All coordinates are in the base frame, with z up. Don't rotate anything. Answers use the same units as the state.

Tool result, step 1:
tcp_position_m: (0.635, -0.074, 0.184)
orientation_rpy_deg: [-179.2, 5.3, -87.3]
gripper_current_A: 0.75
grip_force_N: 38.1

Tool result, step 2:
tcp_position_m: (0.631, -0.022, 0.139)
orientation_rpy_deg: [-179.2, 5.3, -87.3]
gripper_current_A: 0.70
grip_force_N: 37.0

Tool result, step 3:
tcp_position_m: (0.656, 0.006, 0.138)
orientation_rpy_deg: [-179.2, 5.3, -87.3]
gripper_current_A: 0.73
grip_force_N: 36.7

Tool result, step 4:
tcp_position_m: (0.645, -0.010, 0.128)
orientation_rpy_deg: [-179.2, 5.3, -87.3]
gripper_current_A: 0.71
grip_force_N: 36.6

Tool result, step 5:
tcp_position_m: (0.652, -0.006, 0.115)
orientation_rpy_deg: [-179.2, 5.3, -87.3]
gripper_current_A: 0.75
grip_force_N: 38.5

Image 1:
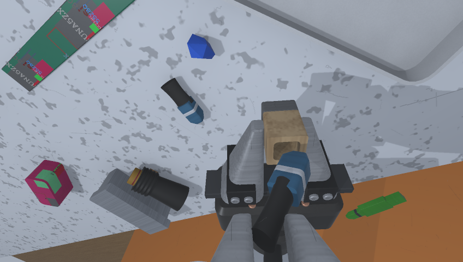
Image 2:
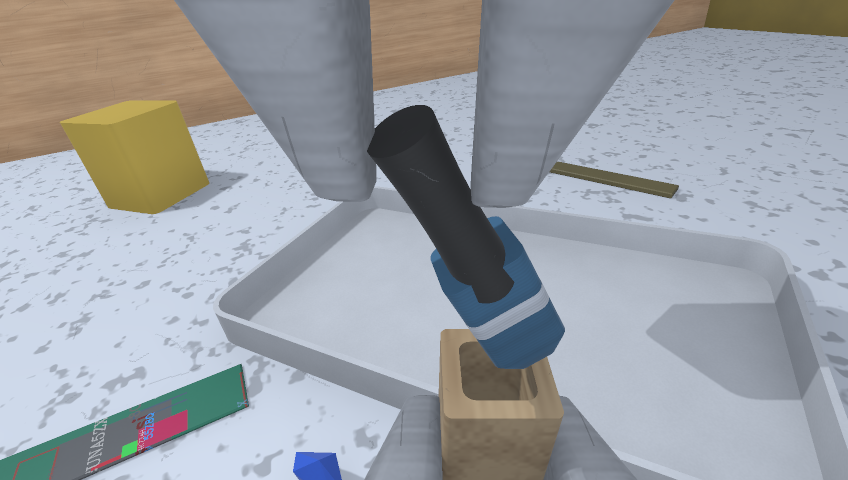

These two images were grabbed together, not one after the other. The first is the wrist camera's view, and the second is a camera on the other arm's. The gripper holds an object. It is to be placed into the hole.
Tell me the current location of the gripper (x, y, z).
(0.652, -0.006, 0.115)
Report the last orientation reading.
[-179.2, 5.3, -87.3]
